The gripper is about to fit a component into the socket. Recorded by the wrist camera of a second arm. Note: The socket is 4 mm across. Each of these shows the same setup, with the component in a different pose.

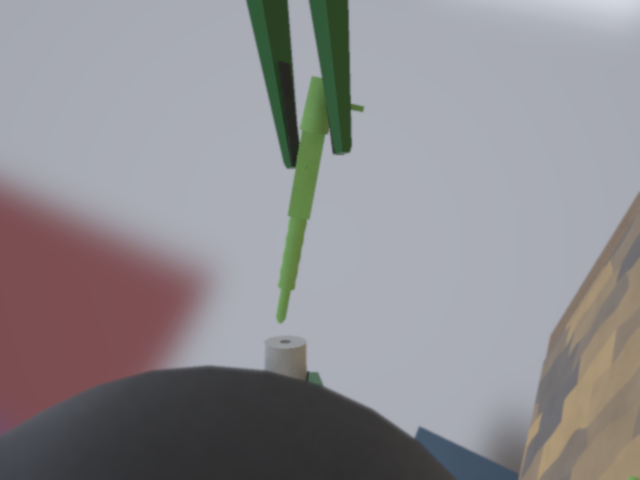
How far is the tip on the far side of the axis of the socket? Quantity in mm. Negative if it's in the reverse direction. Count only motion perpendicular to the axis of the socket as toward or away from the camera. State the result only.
2.0

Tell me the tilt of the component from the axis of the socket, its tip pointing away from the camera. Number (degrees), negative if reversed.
12
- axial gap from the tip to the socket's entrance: 6.3 mm

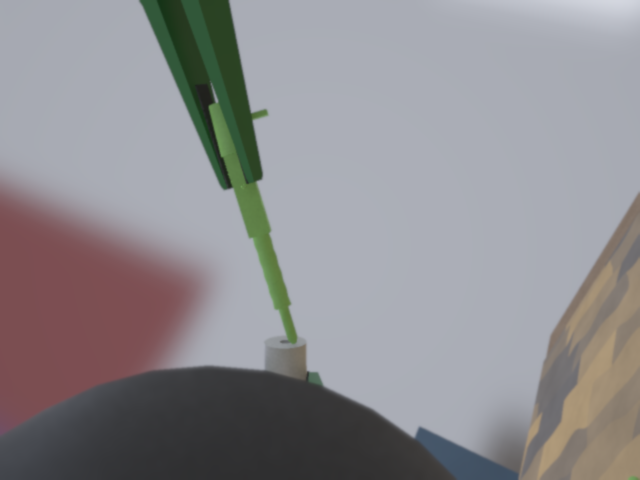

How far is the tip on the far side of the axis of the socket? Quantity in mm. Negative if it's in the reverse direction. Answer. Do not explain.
-3.0

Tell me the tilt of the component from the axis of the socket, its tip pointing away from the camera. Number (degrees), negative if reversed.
2
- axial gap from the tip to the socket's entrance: 0.4 mm

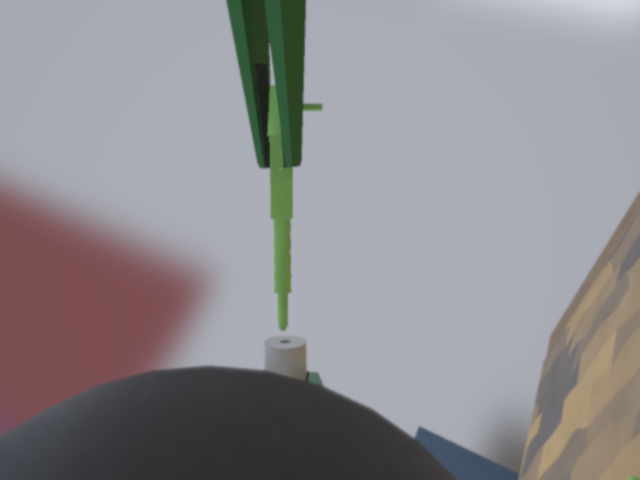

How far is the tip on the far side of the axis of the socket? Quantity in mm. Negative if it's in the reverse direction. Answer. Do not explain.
0.8

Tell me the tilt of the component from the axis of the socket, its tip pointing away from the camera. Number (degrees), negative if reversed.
0
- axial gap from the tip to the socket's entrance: 3.7 mm

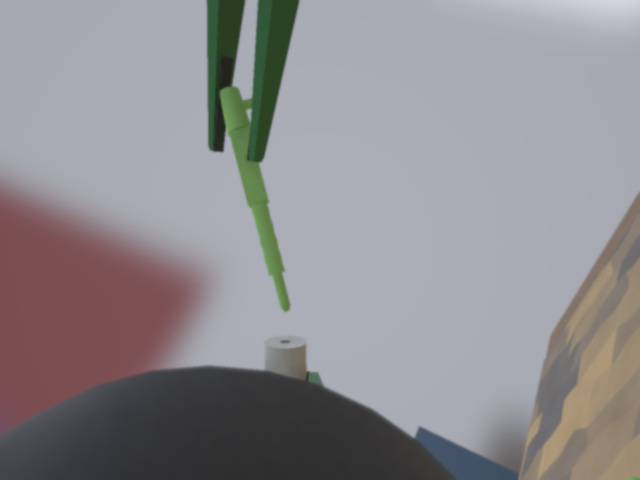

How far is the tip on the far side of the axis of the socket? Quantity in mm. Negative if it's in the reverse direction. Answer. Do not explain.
-0.9

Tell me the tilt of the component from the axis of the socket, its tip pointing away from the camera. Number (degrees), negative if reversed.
-15
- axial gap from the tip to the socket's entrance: 10.8 mm

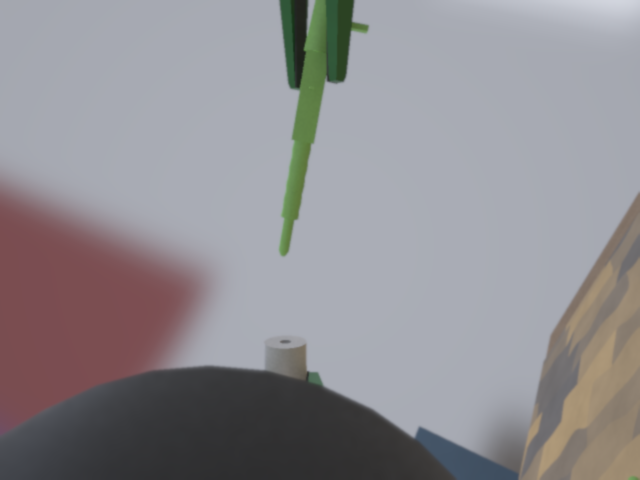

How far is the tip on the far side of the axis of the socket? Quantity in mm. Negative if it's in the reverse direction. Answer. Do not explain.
1.2

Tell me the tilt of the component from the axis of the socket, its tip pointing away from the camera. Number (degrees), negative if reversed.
9
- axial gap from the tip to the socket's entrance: 29.6 mm

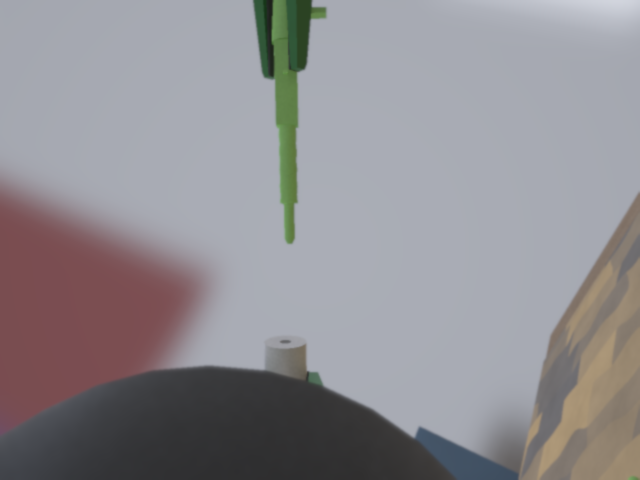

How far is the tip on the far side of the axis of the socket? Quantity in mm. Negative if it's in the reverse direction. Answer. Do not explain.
-2.0

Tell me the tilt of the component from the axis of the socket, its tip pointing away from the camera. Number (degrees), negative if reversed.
-4
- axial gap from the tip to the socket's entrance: 33.9 mm

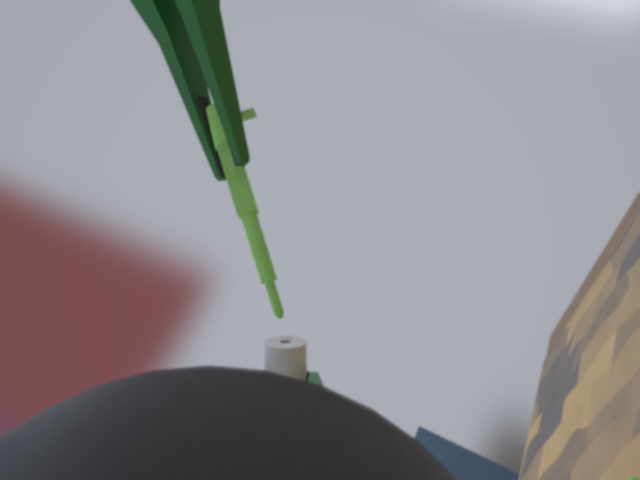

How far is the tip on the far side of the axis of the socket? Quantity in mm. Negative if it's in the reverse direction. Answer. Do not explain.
1.9

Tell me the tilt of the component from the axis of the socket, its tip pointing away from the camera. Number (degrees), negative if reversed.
-18
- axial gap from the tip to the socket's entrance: 7.7 mm

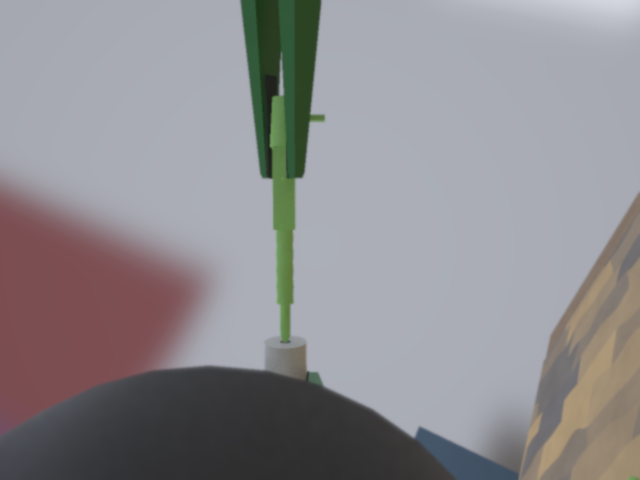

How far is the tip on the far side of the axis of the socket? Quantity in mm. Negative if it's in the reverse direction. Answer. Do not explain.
0.0

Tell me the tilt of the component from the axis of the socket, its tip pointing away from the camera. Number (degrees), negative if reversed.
0
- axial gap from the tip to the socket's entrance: 0.1 mm
